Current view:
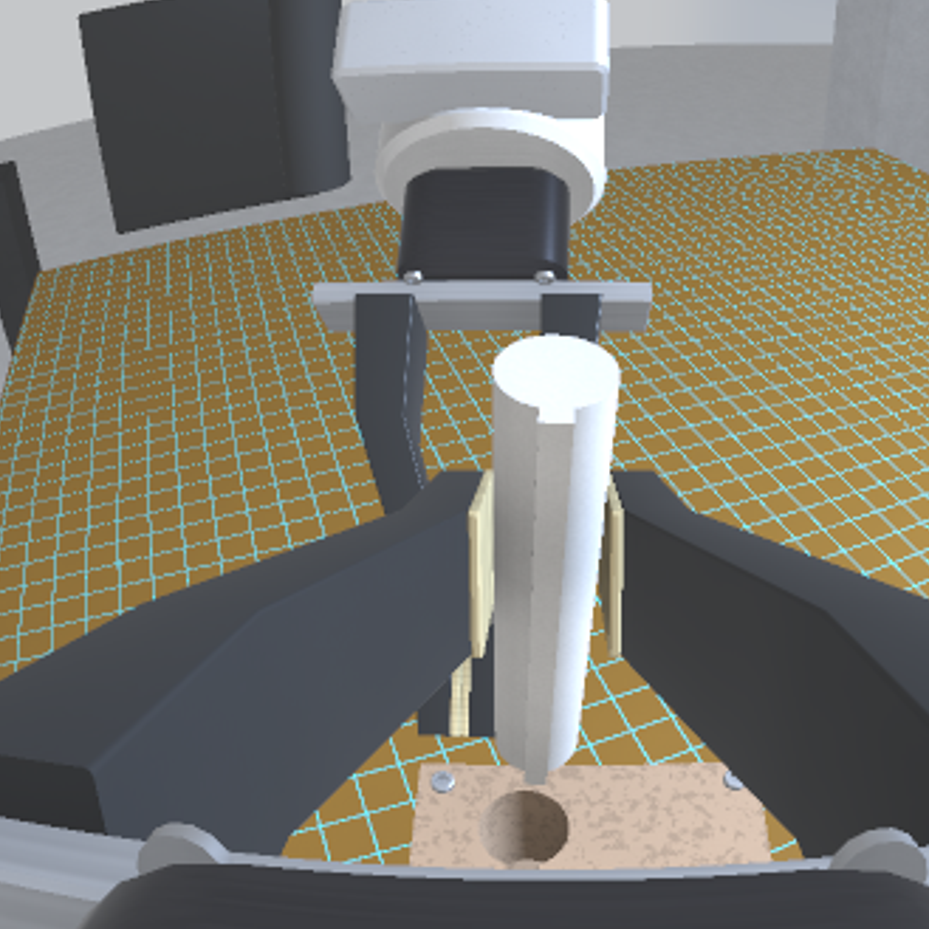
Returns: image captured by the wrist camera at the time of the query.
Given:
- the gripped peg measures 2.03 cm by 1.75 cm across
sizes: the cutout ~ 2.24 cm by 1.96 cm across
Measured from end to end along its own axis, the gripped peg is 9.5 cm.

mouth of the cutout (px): [523, 827]
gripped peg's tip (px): [536, 737]
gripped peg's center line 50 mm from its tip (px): [544, 586]
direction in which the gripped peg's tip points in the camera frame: [-0.04, 0.76, 0.65]
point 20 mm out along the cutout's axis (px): [521, 777]
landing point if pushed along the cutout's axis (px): [537, 775]
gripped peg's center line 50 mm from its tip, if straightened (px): [531, 567]
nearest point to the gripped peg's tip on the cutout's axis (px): [521, 791]
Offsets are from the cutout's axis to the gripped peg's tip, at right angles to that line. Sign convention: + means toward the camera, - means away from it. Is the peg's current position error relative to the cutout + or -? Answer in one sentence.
The error is -.
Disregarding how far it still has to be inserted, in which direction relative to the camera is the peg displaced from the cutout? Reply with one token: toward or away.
away
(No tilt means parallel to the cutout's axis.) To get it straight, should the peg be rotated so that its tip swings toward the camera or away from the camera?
Toward the camera
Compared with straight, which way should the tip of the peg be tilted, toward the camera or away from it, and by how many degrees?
Toward the camera, 5°
